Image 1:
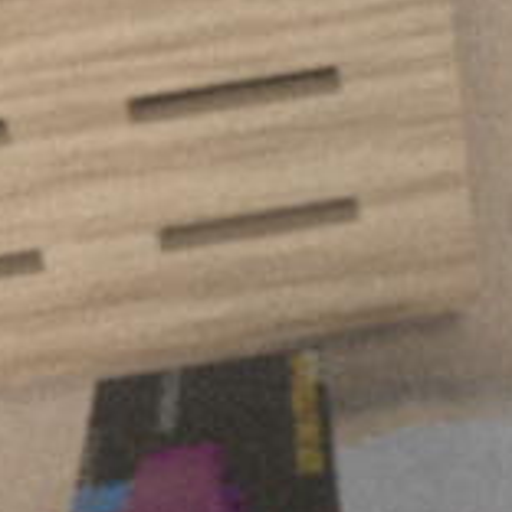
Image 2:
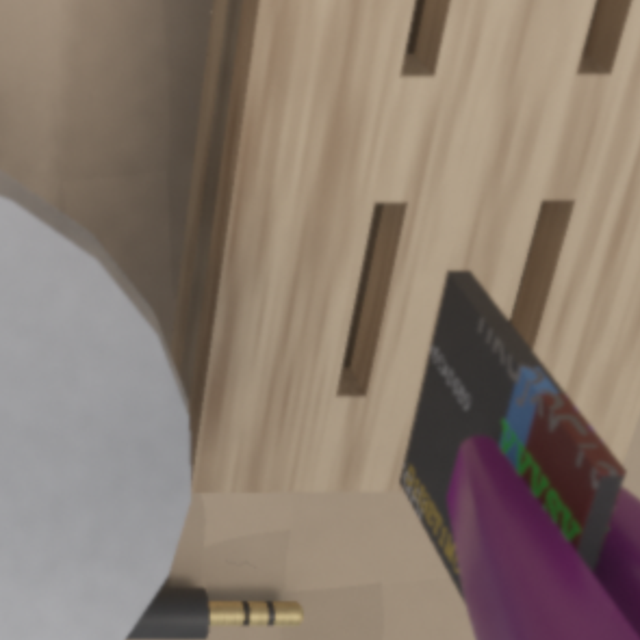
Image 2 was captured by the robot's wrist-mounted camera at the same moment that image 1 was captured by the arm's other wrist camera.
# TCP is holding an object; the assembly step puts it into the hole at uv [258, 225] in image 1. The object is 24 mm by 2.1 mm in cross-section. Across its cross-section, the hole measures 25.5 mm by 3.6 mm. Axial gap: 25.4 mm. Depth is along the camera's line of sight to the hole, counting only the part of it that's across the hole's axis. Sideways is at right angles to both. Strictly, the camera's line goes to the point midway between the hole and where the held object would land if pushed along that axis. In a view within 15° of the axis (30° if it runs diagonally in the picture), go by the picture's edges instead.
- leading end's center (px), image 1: (211, 369)
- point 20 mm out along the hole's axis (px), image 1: (263, 311)
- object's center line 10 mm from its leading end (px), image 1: (208, 428)
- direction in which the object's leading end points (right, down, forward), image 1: [-0.08, -0.38, 0.92]
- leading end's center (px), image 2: (432, 380)
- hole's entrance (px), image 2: (370, 303)
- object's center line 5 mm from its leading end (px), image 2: (450, 408)
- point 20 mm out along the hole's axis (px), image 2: (428, 402)
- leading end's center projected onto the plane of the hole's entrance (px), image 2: (356, 255)
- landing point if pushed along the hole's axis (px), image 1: (212, 250)

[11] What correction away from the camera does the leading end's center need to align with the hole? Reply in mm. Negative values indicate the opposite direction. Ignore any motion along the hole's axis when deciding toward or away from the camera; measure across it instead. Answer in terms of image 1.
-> -3.5

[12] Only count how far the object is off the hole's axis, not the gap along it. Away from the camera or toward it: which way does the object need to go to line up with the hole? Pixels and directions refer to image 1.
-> toward

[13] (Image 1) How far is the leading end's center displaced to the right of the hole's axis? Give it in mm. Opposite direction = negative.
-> -5.8

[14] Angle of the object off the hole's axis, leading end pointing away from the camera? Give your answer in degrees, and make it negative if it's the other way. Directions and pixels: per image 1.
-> 0.1
